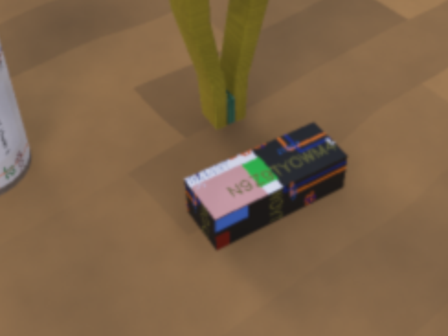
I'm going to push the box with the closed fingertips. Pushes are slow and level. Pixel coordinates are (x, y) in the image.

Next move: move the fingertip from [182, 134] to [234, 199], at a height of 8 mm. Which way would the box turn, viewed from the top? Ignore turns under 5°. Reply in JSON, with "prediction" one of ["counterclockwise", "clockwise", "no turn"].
{"prediction": "counterclockwise"}
